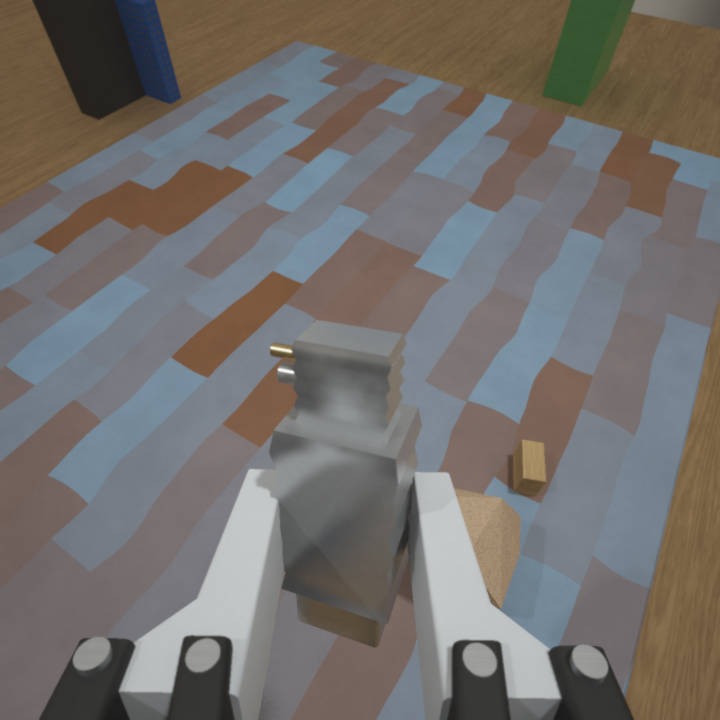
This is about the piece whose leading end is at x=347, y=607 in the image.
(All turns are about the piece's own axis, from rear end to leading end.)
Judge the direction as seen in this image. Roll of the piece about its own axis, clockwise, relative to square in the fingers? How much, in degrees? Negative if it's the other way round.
+19
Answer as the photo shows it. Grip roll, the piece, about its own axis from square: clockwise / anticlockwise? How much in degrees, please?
19° clockwise
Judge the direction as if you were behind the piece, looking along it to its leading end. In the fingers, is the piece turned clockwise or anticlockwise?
Clockwise
